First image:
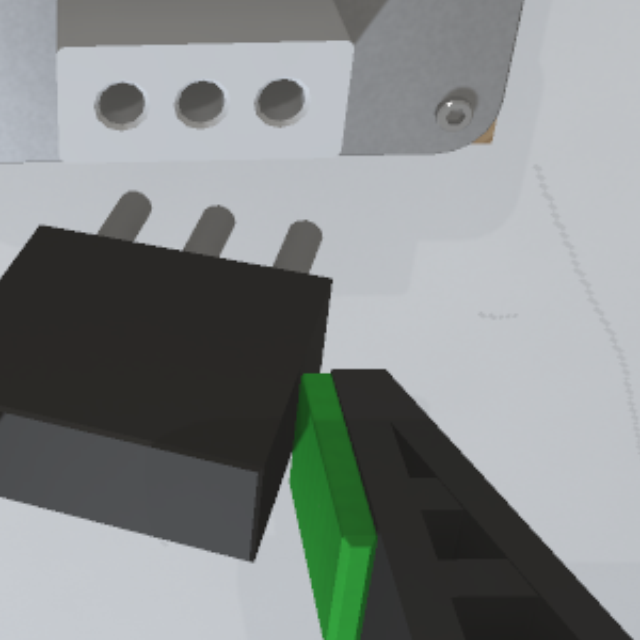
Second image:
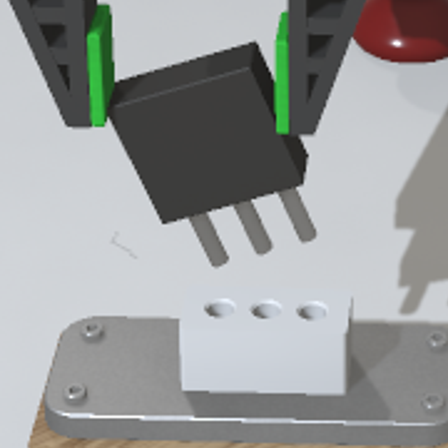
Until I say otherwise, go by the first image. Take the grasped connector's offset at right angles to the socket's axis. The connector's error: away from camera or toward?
Away from the camera.
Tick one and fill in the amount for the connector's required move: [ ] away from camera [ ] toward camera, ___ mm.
Toward camera, 4 mm
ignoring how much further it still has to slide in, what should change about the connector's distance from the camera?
make it closer
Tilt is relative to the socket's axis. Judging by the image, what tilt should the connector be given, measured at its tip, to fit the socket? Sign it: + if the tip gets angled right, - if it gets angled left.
-20.2°
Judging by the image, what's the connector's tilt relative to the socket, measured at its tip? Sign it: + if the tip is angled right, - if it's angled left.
20.2°
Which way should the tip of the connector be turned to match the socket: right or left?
Left
